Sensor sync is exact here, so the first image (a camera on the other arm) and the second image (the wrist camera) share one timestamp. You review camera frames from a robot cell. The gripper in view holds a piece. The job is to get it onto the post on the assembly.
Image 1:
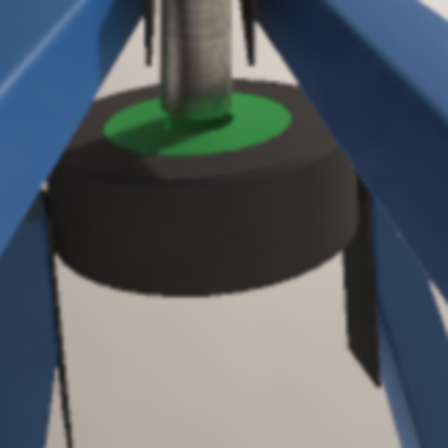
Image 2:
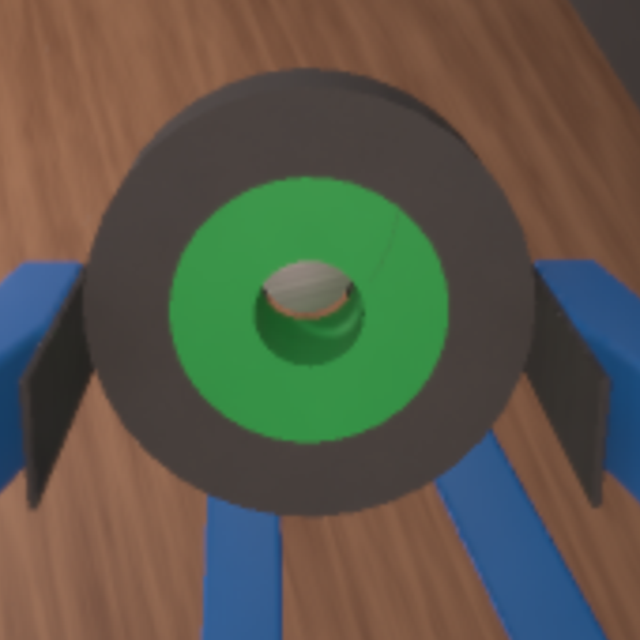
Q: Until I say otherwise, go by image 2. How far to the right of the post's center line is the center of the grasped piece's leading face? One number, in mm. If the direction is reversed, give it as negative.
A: 0
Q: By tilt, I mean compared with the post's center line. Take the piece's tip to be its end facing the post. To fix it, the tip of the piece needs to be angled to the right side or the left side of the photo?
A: It needs to be angled to the left side.
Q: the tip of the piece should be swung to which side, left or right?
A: left
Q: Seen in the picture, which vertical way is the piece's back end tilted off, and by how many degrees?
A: Down, 5°
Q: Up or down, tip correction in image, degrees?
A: Down 5°
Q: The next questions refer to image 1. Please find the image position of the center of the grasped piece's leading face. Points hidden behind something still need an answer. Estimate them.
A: [196, 120]
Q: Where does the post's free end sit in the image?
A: [195, 105]
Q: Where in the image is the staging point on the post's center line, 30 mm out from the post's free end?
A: [195, 309]
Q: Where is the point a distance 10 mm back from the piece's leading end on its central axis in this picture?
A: [202, 191]
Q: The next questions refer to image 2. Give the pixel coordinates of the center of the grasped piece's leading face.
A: [306, 271]
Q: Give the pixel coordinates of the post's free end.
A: [306, 267]
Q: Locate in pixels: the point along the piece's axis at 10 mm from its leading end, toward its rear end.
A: [308, 301]
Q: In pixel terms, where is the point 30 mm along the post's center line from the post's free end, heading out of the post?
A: [333, 342]
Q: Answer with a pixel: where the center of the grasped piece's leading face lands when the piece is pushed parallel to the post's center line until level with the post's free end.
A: [305, 267]
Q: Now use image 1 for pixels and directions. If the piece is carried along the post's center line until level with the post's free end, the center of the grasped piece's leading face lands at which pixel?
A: [196, 105]
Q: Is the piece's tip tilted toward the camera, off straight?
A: No.
